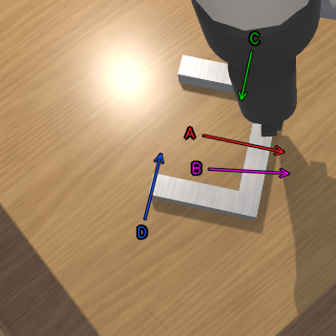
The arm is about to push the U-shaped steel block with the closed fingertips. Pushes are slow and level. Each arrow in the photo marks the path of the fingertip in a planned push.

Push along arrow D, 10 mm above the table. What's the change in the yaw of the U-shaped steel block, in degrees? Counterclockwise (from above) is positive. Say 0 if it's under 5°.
-19
